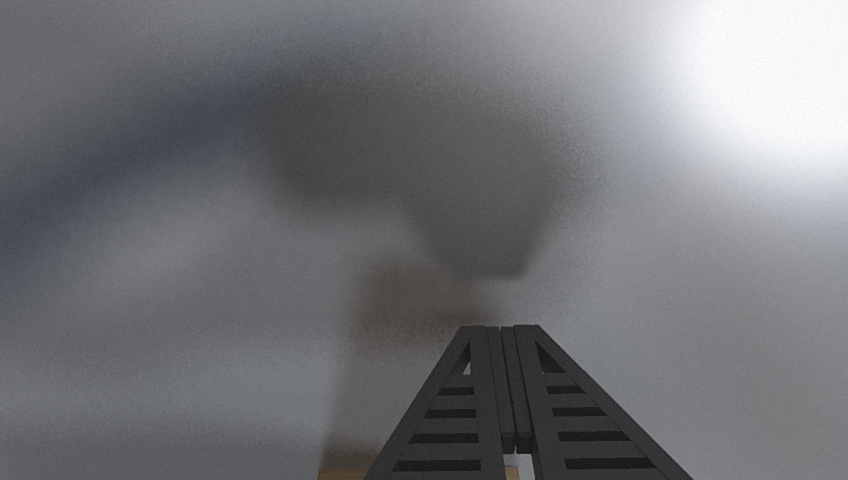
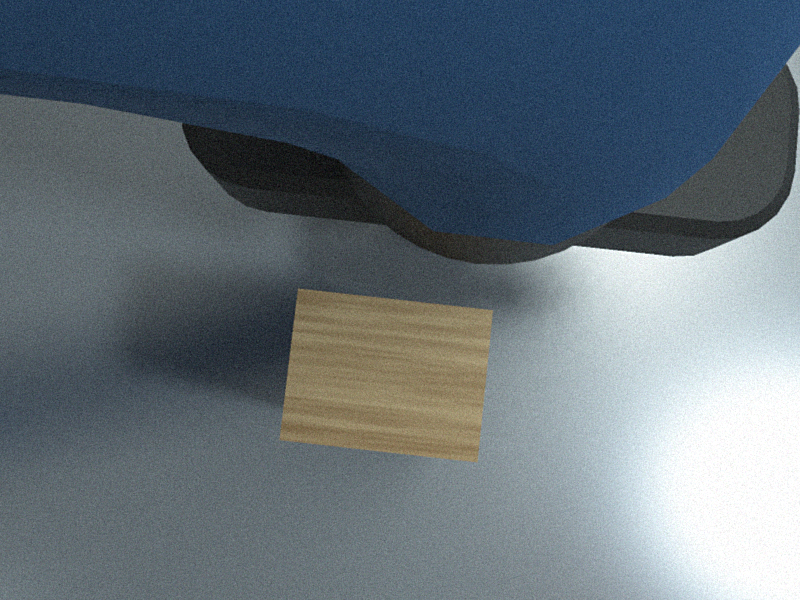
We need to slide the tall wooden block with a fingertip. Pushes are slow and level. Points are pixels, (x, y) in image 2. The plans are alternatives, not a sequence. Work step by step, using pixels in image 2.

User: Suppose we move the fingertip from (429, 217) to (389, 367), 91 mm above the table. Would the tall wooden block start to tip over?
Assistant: Center of mass: (389, 376)
The push is 91 mm up, and the edge of the base is 18 mm past the center of mass.
Tipping takes table friction over about 0.2, and most tables have more.
Answer: Yes

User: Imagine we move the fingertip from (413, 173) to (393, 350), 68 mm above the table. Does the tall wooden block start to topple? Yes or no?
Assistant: Center of mass: (389, 376)
The push is 68 mm up, and the edge of the base is 17 mm past the center of mass.
Tipping takes table friction over about 0.2, and most tables have more.
Answer: Yes
